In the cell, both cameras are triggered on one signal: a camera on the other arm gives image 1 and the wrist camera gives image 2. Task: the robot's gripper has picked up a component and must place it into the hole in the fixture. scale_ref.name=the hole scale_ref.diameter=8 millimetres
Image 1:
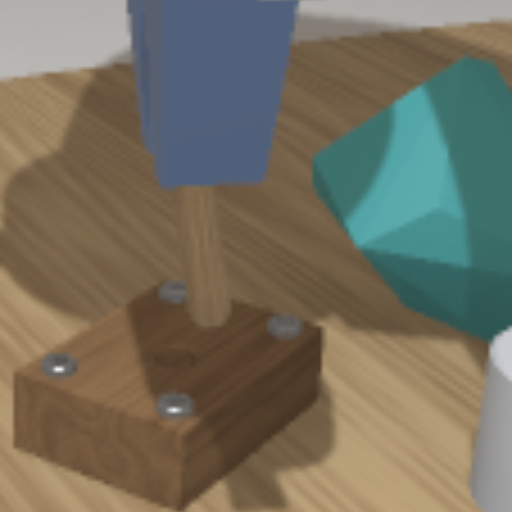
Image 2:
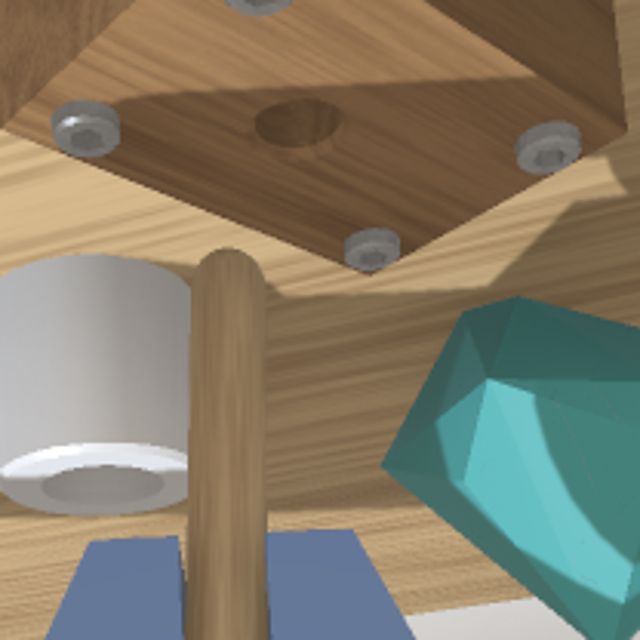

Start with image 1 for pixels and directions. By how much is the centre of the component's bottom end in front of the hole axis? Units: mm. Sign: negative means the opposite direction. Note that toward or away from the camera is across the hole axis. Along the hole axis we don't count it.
6

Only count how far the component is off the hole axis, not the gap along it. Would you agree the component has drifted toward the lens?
Yes

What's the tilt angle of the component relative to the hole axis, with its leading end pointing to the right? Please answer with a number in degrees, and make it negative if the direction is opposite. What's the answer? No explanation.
10

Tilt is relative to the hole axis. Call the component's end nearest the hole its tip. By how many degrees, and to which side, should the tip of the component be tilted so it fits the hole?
10° to the left

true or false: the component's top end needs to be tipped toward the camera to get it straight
false

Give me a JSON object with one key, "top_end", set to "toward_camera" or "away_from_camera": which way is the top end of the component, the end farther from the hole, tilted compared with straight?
{"top_end": "toward_camera"}
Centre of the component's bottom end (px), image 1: (211, 324)
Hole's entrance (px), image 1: (176, 355)
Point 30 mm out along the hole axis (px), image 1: (183, 196)
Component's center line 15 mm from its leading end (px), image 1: (201, 247)
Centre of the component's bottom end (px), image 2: (228, 257)
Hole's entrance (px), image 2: (298, 131)
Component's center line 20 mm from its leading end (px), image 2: (227, 442)
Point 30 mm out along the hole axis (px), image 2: (324, 441)
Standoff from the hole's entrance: 10 mm
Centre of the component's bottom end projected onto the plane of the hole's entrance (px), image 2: (221, 163)
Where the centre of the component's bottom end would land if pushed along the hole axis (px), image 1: (208, 374)
